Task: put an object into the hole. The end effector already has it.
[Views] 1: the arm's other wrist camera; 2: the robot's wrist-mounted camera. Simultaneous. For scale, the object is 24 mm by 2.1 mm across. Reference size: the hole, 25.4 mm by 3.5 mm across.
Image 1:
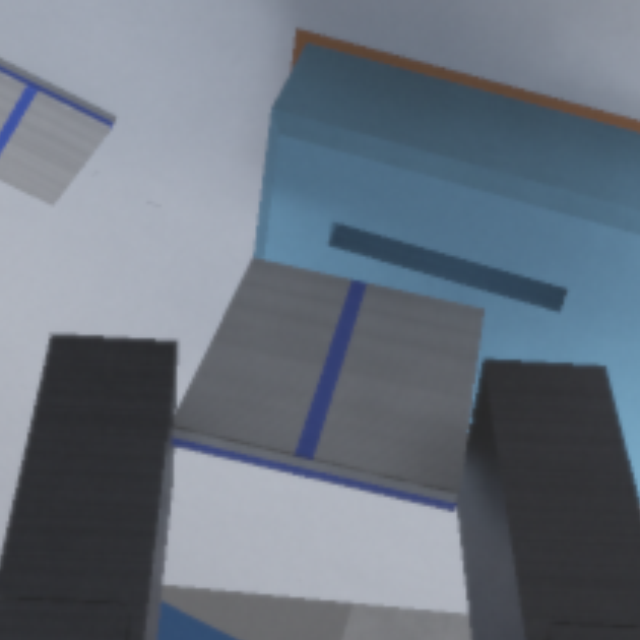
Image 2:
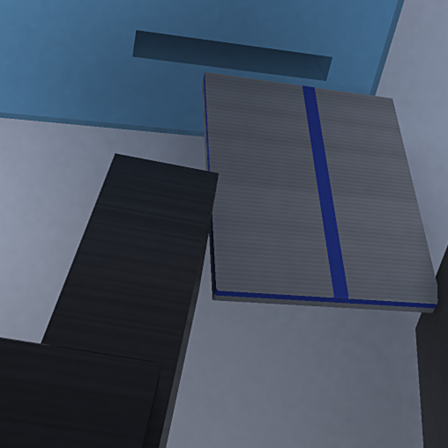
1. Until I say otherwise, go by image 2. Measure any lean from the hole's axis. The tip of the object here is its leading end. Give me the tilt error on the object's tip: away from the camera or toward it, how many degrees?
Toward the camera, 11°
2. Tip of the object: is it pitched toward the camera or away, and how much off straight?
Toward, 11°
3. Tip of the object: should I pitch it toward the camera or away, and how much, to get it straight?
Away, 11°
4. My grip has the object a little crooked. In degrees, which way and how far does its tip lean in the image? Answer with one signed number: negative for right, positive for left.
-13°
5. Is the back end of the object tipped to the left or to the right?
left
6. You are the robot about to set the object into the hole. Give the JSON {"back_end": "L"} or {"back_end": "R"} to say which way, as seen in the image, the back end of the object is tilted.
{"back_end": "L"}
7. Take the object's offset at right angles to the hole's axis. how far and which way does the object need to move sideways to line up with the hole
5.4 mm left
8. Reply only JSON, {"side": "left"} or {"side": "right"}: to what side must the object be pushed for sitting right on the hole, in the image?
{"side": "left"}
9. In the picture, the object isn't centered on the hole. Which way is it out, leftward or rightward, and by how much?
Rightward, 5.4 mm
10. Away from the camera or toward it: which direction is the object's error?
Away from the camera.
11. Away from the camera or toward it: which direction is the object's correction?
Toward the camera.
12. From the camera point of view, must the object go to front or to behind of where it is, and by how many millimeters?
To front, 4.2 mm
